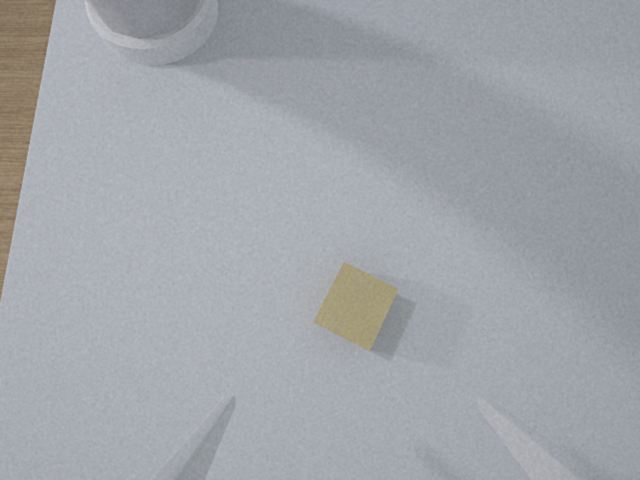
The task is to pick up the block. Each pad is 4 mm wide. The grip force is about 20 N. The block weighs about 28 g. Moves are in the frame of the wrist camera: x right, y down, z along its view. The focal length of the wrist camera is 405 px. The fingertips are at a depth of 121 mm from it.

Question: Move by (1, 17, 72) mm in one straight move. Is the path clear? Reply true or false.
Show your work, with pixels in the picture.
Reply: Path of the gripper's tip: (356, 401) to (343, 377)
Height above the table: 126 mm to 52 mm
Nothing is in the way.
Answer: true

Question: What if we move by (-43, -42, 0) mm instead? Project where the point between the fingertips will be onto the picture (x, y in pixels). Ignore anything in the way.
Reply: (211, 259)

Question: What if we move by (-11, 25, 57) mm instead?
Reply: (320, 406)

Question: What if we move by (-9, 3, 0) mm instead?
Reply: (326, 412)

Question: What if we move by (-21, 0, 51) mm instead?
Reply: (295, 354)

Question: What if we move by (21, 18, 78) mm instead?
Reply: (385, 375)

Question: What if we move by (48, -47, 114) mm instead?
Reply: (422, 242)

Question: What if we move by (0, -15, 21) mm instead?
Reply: (351, 334)
